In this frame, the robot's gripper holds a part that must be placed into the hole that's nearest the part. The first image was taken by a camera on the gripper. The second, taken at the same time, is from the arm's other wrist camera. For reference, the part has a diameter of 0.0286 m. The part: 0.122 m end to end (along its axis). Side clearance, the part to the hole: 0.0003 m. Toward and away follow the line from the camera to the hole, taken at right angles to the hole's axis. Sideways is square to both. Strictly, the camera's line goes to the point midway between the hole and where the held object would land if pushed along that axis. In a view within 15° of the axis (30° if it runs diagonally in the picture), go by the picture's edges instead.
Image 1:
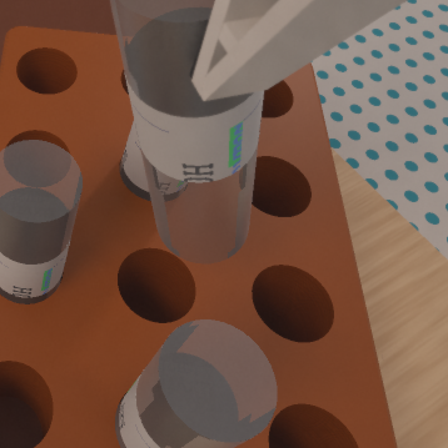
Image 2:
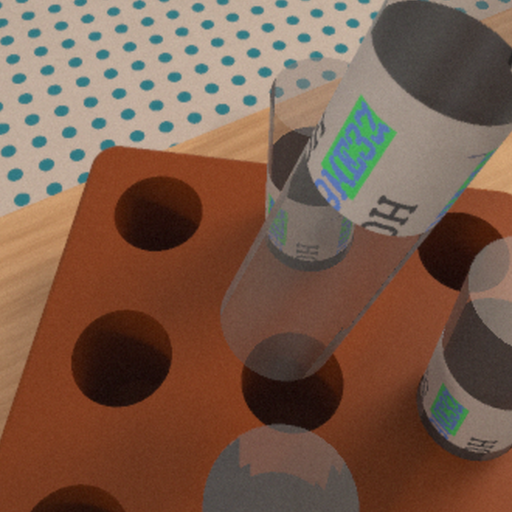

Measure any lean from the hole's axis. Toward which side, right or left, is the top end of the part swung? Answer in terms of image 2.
right
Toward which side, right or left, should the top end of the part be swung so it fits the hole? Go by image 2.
left
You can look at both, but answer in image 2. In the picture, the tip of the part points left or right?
left
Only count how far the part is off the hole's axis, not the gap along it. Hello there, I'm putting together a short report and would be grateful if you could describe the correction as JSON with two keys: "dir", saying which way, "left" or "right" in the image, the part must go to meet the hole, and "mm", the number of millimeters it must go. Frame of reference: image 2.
{"dir": "right", "mm": 5.6}
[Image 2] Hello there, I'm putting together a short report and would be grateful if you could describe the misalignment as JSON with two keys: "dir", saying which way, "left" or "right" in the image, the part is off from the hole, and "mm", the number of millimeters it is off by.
{"dir": "left", "mm": 5.6}
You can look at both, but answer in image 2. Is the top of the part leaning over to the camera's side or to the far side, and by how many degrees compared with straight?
To the far side, 6 degrees.
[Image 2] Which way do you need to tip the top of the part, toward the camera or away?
toward
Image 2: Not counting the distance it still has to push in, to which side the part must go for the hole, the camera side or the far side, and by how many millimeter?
To the far side, 4.7 mm.
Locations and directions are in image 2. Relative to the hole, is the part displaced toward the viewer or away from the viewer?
Toward the viewer
